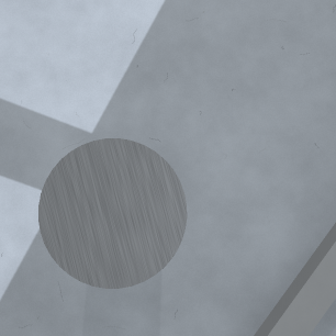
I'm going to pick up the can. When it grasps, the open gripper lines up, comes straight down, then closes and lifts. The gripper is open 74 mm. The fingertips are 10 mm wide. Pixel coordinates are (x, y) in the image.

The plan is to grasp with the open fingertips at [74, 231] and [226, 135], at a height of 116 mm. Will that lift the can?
No.
